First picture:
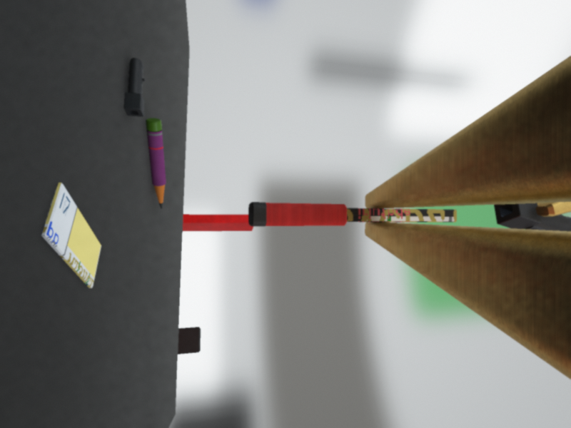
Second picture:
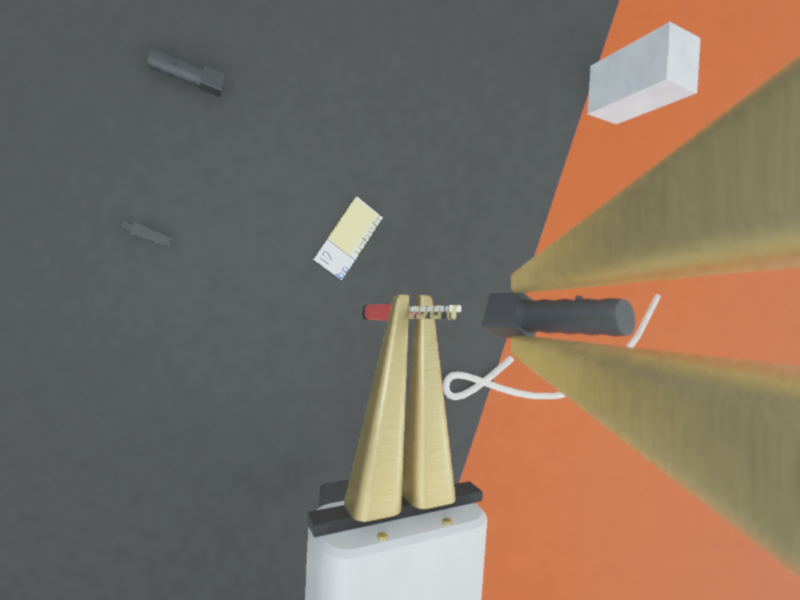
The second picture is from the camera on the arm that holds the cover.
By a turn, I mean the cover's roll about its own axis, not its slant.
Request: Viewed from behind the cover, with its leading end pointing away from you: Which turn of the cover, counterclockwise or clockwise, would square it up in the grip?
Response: Counterclockwise
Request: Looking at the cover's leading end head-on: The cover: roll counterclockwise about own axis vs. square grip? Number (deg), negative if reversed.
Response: 22
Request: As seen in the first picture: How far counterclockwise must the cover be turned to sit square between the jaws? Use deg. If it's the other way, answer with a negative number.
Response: -22
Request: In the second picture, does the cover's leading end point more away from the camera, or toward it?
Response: Away
